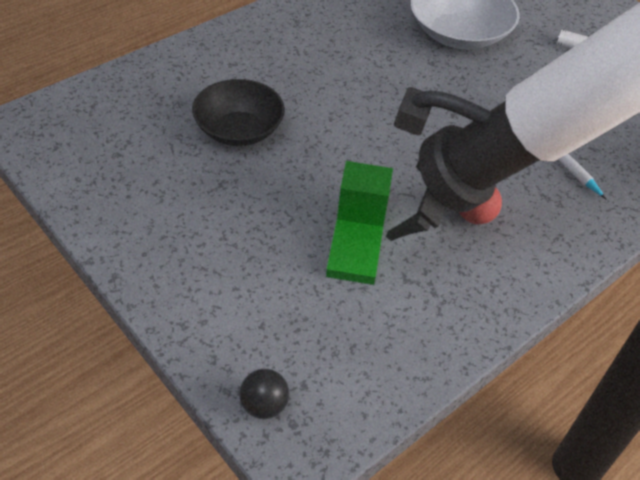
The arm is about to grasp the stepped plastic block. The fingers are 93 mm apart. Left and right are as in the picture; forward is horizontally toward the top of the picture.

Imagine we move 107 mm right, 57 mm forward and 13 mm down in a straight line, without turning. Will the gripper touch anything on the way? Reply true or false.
false
